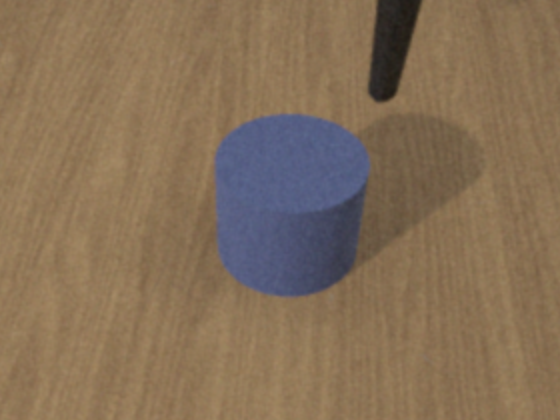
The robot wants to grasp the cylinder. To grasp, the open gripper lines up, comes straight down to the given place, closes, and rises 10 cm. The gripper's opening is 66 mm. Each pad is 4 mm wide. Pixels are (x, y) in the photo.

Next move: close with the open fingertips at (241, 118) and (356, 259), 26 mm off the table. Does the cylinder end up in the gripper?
Yes
